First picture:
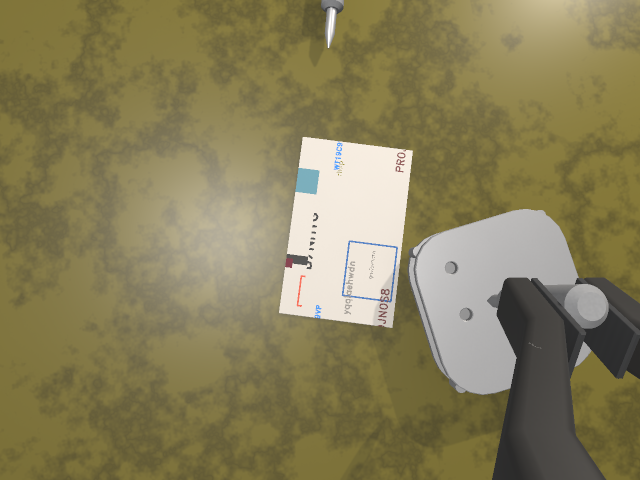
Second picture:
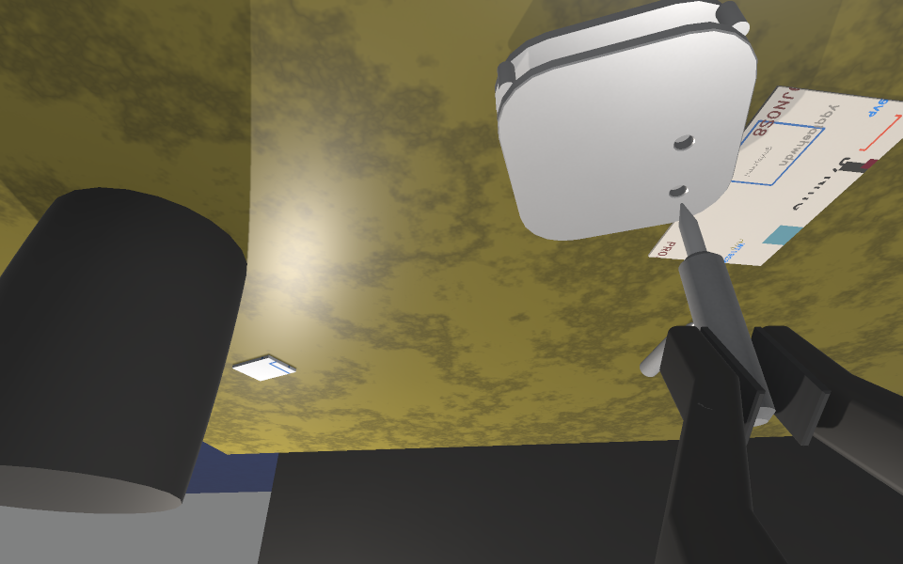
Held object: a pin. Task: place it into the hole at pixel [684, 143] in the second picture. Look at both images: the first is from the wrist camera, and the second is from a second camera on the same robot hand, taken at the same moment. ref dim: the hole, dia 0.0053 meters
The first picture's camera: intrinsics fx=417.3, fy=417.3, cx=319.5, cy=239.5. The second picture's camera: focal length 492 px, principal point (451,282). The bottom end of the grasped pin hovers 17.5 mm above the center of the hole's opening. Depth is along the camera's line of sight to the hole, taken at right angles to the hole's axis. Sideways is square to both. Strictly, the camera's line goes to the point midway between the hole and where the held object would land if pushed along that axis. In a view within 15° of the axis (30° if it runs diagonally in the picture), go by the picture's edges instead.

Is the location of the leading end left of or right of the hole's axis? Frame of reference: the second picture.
left
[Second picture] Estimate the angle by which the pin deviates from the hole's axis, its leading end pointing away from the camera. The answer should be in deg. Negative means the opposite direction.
-2
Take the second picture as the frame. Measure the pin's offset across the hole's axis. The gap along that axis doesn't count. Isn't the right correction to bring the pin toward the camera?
Yes
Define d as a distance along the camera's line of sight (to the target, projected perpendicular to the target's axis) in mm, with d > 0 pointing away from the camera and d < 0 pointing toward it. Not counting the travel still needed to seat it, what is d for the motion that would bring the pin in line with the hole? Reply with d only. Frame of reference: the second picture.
-4.7
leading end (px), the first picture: (487,300)
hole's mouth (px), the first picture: (466,314)
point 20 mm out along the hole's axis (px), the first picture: (484,320)
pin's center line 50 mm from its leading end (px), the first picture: (560,304)
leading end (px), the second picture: (681,203)
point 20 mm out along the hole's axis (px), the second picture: (703,192)
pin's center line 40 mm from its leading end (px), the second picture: (720,329)
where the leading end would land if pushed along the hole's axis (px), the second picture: (666,161)
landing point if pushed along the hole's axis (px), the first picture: (471,297)
